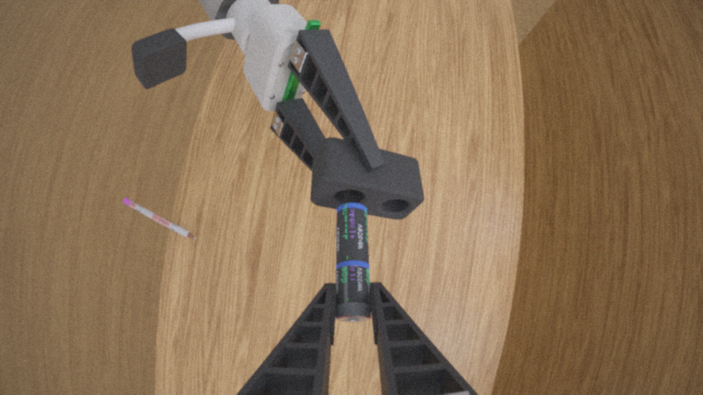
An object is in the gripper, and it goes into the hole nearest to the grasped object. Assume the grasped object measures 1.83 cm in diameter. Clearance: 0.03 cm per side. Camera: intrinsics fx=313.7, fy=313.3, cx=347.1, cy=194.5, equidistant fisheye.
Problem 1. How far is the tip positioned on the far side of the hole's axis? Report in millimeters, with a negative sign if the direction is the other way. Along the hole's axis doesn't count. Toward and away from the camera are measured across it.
-4.5

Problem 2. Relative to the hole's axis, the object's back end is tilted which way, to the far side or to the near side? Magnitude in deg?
0°

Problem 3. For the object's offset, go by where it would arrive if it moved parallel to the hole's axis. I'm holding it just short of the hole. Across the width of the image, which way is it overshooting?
To the right.

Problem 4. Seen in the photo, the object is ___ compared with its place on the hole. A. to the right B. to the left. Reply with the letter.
A

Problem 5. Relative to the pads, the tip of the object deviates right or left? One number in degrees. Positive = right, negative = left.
0

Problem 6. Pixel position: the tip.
(351, 210)

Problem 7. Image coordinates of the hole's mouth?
(349, 199)

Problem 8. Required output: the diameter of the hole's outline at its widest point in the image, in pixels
30

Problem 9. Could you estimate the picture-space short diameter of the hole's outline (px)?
16

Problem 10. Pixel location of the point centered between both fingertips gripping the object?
(353, 290)

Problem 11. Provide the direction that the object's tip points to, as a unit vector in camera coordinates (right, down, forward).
[-0.01, -0.85, 0.53]

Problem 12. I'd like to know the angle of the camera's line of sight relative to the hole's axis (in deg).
59

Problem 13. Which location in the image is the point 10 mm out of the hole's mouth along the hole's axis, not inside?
(349, 213)

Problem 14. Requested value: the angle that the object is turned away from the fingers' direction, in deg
43

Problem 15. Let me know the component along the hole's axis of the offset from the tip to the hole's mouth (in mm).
10.5

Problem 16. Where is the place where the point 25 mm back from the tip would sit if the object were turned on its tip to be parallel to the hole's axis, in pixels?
(352, 248)

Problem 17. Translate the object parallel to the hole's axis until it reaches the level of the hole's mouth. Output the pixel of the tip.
(351, 195)
